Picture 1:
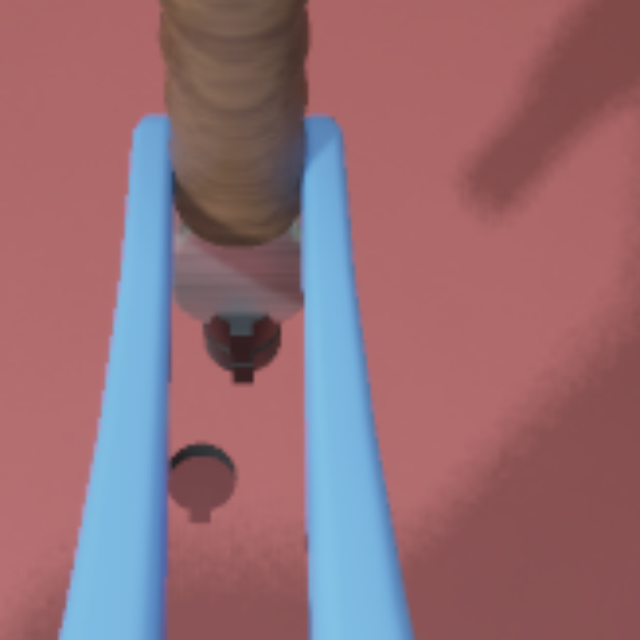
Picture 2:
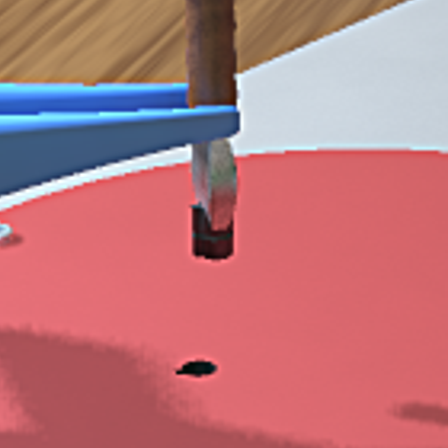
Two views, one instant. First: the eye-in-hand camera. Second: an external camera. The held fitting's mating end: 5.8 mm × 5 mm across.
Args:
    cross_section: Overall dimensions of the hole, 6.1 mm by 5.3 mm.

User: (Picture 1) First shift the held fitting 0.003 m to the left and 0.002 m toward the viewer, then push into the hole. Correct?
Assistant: Yes. It's already straight, so go ahead.
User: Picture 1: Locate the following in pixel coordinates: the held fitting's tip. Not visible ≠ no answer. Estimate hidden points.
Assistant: (242,339)
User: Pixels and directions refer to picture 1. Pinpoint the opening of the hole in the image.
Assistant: (201,477)
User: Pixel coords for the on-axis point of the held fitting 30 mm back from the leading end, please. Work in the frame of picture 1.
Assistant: (236,90)
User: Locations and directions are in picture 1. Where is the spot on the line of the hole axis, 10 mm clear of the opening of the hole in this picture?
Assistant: (198,425)
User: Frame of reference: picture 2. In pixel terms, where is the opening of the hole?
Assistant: (198,368)
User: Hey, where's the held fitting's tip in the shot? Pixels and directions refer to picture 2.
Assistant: (216,253)
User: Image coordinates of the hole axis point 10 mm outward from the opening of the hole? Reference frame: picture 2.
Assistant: (197,307)
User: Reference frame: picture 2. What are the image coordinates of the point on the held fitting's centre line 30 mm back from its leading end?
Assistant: (211,58)
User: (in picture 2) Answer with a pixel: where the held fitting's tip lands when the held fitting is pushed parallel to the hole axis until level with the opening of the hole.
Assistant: (218,375)
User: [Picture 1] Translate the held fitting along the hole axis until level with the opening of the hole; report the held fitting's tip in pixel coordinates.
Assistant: (241,450)
